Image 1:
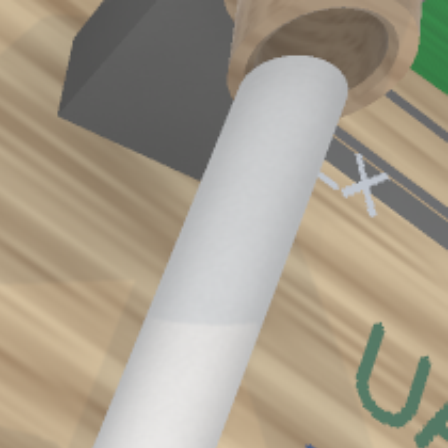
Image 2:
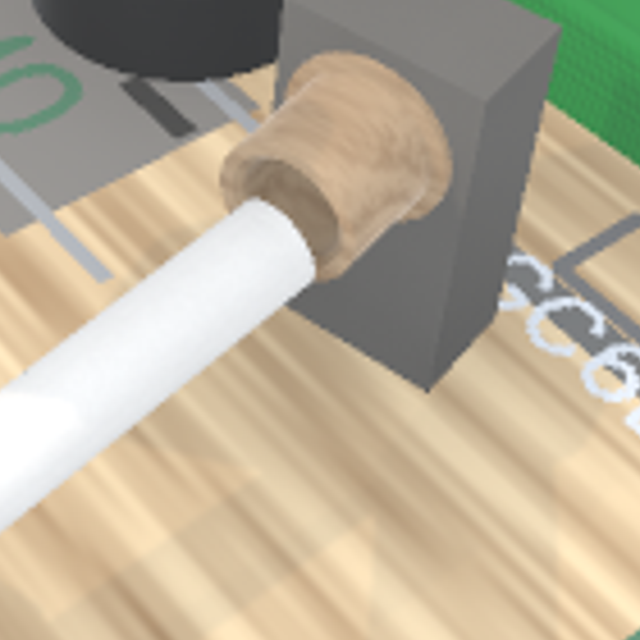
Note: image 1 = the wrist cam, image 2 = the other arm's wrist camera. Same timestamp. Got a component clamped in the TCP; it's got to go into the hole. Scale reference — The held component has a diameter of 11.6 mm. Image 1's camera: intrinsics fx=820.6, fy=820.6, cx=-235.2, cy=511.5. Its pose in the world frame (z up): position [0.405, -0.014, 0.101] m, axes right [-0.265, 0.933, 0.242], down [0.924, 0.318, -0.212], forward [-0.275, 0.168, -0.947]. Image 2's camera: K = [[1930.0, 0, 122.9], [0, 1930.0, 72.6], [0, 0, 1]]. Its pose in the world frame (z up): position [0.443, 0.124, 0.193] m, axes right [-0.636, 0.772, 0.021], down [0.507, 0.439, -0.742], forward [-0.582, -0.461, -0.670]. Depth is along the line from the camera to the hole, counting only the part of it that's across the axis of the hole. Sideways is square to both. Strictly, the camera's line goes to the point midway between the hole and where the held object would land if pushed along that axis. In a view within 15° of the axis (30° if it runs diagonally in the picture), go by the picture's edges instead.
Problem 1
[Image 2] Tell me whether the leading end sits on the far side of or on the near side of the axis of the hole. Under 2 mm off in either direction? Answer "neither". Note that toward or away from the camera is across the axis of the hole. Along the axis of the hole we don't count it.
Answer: Far side

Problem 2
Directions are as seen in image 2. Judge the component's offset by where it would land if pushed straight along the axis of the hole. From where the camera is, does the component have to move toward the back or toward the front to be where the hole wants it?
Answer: front

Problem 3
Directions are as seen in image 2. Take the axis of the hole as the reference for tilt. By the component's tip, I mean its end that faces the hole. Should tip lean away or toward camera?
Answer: away

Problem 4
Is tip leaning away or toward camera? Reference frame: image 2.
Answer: toward

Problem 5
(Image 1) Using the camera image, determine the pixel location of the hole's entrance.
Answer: x=317, y=64

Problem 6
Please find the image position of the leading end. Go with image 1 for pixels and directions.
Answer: x=290, y=95

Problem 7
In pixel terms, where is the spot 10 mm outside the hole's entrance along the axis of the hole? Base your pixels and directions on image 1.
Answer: x=310, y=133

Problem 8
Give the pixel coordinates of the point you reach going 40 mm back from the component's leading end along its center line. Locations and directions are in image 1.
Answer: x=179, y=379

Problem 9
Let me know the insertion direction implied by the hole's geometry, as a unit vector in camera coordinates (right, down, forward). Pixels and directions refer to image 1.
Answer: [0.27, -0.92, 0.27]

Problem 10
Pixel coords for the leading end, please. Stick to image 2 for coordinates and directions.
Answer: x=277, y=242

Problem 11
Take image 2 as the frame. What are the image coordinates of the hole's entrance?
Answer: x=285, y=212

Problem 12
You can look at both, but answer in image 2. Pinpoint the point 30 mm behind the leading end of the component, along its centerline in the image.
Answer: x=78, y=399

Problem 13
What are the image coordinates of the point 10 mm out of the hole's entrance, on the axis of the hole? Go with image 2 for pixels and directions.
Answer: x=232, y=263

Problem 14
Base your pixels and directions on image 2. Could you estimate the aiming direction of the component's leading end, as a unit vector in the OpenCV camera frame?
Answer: [0.74, -0.52, 0.42]

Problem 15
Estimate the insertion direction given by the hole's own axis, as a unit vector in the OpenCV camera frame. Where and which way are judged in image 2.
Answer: [0.64, -0.51, 0.58]

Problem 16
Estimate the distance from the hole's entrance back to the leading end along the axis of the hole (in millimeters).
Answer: 1.2 mm

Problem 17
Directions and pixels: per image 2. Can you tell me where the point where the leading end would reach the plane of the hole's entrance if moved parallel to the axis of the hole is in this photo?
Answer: x=284, y=236

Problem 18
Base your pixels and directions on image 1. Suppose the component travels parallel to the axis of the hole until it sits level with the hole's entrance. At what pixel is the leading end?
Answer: x=291, y=87
